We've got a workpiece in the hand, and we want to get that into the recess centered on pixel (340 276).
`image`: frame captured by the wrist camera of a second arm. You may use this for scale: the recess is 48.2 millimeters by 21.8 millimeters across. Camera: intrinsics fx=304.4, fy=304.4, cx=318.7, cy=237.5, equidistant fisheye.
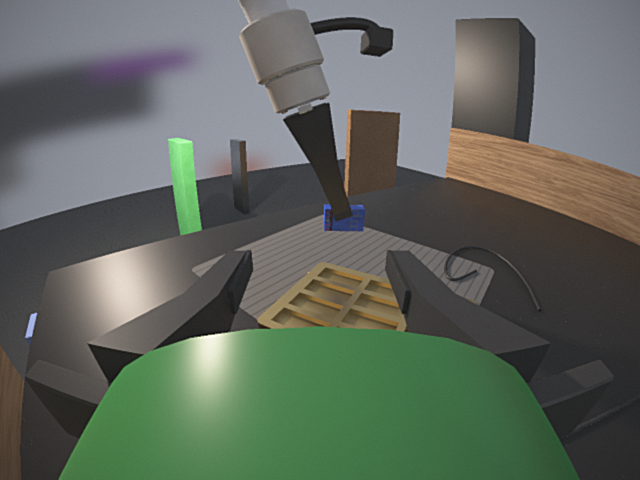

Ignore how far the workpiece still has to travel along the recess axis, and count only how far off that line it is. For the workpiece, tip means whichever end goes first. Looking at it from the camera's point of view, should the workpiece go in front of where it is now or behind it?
front

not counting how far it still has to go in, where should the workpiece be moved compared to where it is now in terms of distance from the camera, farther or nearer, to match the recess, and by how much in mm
nearer, 41 mm

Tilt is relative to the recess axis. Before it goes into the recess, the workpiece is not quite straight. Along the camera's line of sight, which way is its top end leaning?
Away from the camera

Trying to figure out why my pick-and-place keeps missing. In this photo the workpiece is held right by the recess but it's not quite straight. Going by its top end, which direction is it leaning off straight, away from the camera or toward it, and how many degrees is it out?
Away from the camera, 2.5°

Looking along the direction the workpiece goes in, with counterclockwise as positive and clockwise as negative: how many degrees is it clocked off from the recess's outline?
30.9°

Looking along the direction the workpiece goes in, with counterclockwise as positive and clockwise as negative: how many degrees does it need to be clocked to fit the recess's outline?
-30.9°
